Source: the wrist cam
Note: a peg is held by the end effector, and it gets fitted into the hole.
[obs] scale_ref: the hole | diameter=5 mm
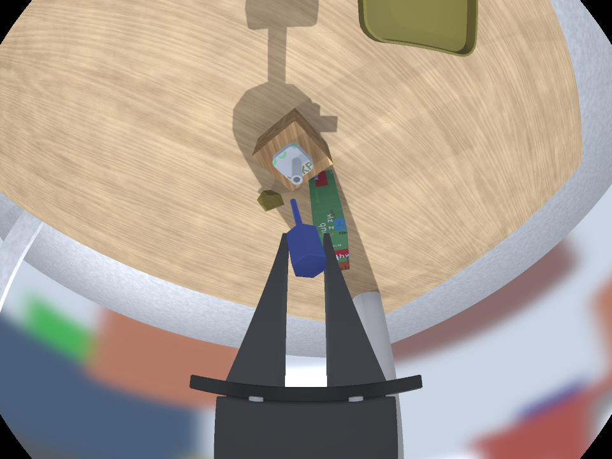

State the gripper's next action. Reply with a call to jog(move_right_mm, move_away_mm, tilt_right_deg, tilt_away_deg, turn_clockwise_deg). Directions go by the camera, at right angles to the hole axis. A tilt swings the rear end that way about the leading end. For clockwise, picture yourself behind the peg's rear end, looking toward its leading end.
jog(3.0, 0.1, -8, 8, 0)
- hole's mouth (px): (296, 179)
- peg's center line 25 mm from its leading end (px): (298, 223)
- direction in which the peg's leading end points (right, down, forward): [-0.18, -0.62, 0.76]
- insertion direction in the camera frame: [-0.05, -0.73, 0.68]
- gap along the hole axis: 25 mm
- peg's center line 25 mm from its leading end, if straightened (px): (293, 228)
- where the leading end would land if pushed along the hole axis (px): (292, 179)
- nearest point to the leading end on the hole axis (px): (297, 200)
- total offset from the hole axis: 3 mm
